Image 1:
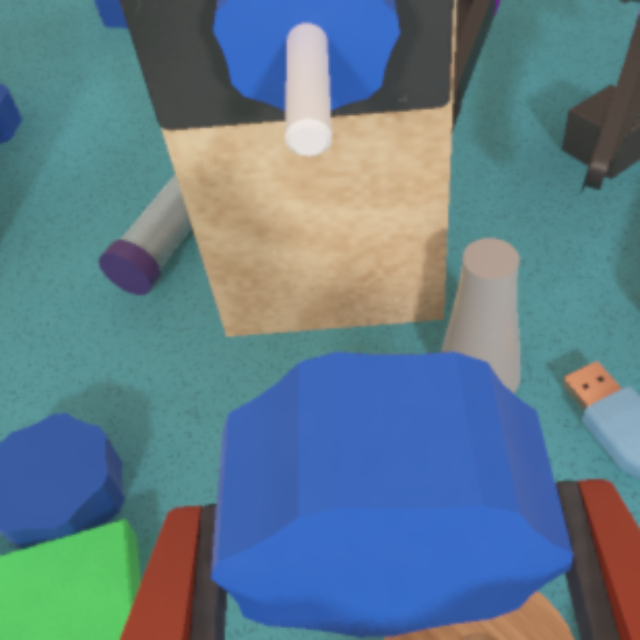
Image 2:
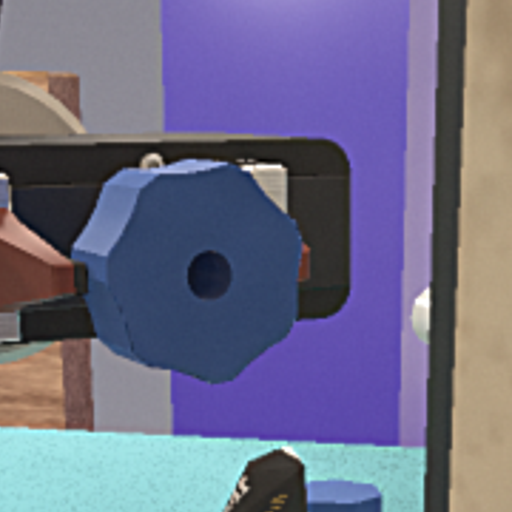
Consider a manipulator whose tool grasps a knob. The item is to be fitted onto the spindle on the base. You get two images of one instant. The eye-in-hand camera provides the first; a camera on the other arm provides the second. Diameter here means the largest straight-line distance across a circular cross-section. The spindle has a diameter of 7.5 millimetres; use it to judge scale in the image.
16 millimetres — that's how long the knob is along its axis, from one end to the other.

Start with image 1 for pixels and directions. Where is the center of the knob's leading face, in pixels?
(380, 437)
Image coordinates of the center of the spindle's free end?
(308, 141)
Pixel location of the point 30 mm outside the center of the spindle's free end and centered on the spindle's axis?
(310, 280)
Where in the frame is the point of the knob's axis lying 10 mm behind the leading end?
(387, 523)
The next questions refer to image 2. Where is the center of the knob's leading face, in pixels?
(209, 275)
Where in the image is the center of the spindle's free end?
(432, 314)
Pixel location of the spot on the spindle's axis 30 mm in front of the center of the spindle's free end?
(324, 290)
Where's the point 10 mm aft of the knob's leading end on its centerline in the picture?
(184, 269)
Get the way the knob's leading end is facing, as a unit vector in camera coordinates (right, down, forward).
[0.48, 0.29, -0.82]
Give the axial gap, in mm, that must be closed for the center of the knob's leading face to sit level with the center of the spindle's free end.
54.4 mm
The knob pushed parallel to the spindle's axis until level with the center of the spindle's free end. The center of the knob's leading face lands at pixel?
(383, 318)
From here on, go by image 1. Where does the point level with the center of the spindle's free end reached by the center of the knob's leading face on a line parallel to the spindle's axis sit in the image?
(355, 137)
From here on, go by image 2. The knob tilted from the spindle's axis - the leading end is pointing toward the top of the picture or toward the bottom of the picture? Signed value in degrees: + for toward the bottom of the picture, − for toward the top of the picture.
0
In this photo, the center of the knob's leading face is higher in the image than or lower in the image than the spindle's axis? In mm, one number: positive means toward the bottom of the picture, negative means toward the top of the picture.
1.8
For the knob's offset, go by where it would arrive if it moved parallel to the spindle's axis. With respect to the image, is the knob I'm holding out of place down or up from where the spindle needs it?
down
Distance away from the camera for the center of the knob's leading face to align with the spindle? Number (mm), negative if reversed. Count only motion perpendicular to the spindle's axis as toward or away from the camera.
7.3
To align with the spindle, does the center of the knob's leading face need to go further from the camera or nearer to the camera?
further
